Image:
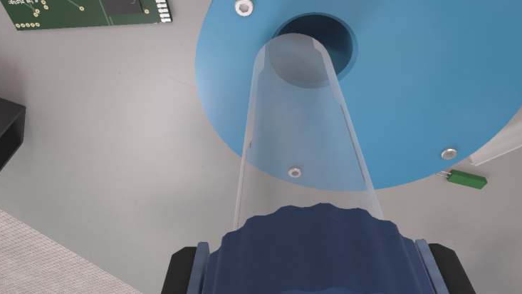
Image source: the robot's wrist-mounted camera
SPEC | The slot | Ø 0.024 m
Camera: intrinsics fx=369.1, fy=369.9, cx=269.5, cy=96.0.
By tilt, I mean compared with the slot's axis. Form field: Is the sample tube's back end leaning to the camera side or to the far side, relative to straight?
The back end leans 10° to the camera side.
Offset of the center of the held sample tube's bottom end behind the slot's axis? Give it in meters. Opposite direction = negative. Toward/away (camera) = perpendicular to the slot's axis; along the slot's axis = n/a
0.002
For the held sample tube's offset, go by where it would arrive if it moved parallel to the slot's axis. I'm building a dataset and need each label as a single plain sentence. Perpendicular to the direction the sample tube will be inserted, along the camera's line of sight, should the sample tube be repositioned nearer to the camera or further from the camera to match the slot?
It should be repositioned nearer to the camera.
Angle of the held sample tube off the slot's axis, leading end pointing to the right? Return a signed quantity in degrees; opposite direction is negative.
-3
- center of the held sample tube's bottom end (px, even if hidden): [292, 69]
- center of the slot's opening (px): [313, 53]
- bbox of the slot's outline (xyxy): [273, 16, 353, 85]
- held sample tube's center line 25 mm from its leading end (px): [296, 113]
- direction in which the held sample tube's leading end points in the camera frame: [0.01, -0.48, 0.88]
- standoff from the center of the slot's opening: 0.004 m
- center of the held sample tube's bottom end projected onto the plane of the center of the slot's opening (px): [292, 61]
